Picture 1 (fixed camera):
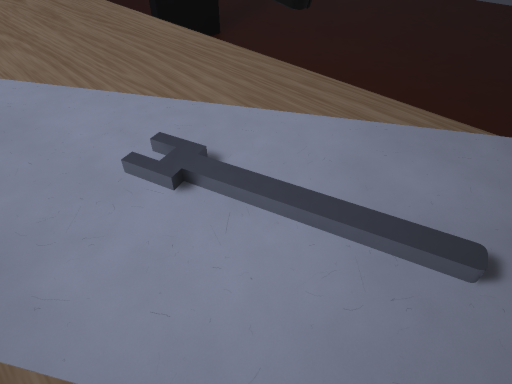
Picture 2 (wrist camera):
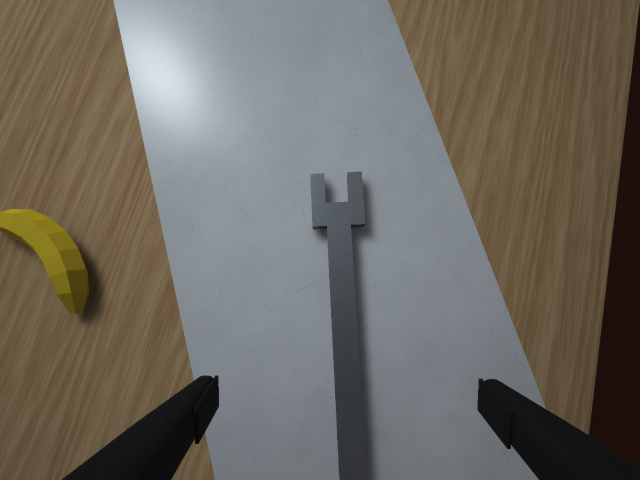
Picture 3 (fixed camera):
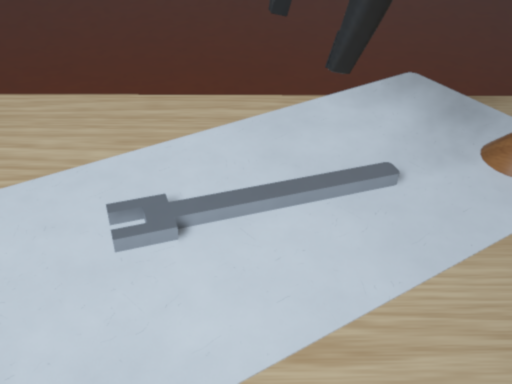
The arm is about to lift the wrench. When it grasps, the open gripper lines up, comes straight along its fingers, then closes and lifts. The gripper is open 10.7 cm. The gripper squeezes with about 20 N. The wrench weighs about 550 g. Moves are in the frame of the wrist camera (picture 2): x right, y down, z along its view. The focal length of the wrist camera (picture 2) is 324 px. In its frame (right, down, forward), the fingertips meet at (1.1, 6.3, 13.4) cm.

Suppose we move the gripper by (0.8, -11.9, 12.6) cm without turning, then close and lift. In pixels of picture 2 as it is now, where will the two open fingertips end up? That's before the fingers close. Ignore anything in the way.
(277, 169) and (411, 170)

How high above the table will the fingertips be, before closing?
3.7 cm

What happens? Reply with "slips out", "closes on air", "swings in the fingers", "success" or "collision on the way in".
closes on air

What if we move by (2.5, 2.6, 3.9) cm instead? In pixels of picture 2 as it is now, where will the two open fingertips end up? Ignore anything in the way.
(288, 404) and (488, 407)

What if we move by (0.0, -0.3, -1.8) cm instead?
(203, 406) and (502, 410)
